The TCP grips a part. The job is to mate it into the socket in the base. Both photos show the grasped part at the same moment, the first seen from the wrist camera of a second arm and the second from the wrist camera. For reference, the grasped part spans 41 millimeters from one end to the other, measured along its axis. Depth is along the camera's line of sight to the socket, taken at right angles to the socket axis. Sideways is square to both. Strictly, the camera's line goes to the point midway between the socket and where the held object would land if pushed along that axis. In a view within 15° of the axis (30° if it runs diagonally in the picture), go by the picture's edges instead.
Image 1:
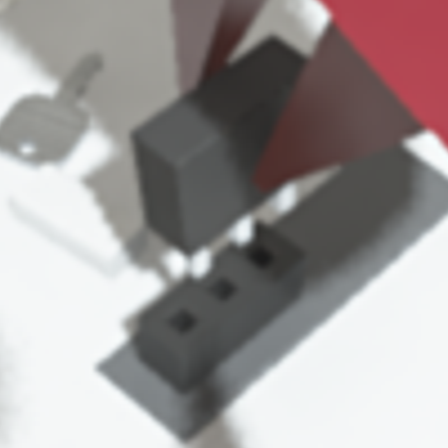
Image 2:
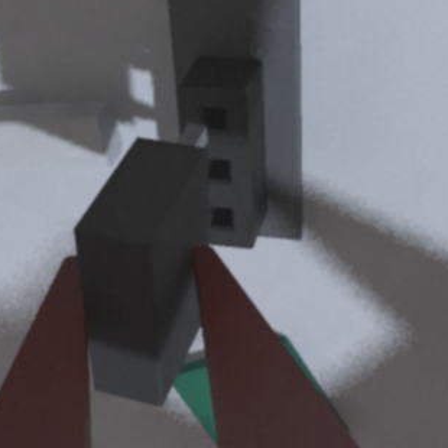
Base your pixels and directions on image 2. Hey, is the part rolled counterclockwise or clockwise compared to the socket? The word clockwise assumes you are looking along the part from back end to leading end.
Clockwise

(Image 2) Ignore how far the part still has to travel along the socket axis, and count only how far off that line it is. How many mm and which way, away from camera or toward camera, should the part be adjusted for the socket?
4.4 mm away from the camera.

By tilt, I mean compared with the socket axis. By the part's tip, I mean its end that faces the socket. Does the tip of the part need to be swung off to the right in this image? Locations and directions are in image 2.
No.

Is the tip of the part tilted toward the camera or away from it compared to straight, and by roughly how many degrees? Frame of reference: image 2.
Toward the camera, 4°

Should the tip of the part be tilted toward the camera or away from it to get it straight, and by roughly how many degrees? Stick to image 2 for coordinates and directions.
Away from the camera, 4°

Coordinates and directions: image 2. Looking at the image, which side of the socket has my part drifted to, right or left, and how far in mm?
Left, 2.0 mm
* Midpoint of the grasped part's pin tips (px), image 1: [239, 235]
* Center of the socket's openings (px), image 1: [222, 286]
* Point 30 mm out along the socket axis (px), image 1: [224, 194]
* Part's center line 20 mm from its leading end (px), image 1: [233, 171]
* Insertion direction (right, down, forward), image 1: [0.00, 0.62, 0.79]
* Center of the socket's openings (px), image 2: [216, 171]
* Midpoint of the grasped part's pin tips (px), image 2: [199, 184]
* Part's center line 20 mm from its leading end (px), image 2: [164, 246]
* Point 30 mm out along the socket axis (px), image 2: [176, 254]
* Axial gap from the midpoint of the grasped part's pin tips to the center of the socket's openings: 12.9 mm
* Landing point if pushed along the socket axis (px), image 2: [215, 151]
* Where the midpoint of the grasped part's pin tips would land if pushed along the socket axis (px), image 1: [238, 273]

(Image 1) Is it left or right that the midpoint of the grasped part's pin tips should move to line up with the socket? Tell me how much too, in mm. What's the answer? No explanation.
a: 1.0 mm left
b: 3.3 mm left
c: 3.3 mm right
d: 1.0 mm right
b
